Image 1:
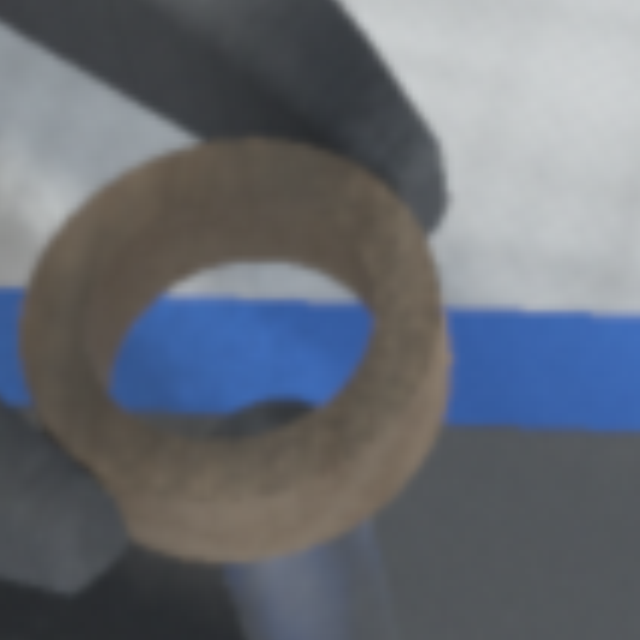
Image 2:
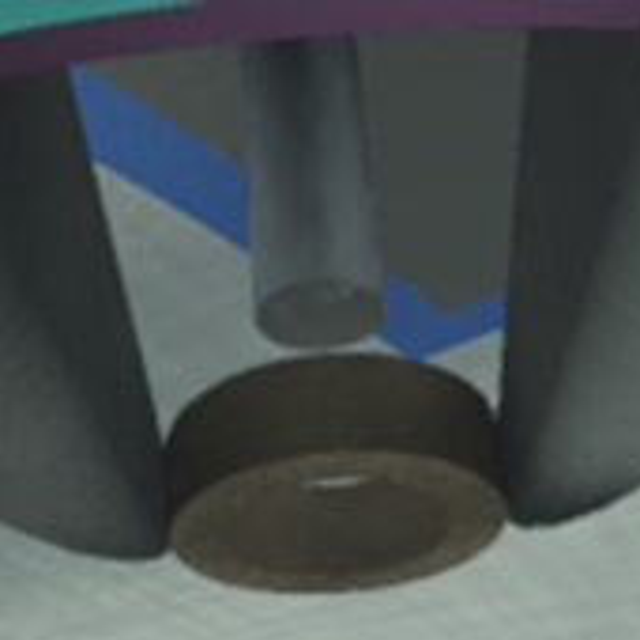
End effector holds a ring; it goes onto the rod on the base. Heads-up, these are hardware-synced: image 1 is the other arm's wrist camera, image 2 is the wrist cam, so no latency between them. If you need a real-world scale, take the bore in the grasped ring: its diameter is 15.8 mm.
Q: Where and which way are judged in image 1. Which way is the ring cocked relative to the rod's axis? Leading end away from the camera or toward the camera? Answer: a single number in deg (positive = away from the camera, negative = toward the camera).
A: 0.2
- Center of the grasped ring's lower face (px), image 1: [248, 379]
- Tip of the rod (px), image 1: [276, 468]
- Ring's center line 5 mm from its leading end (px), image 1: [237, 337]
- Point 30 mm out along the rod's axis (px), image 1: [203, 207]
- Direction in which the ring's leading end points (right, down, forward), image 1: [-0.01, 0.57, 0.82]
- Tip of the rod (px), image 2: [320, 316]
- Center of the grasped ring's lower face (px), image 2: [331, 435]
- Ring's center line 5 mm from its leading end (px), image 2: [336, 496]
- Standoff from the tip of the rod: 10.8 mm
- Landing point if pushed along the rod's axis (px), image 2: [320, 313]
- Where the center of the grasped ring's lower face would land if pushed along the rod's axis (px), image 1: [272, 465]
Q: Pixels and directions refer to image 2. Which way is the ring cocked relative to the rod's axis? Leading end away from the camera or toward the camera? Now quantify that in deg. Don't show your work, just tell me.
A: Toward, 0.3°
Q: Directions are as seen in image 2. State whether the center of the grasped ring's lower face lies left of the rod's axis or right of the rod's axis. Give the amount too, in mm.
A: 0.0 mm
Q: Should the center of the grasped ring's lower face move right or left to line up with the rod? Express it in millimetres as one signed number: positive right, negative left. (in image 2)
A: 0.0
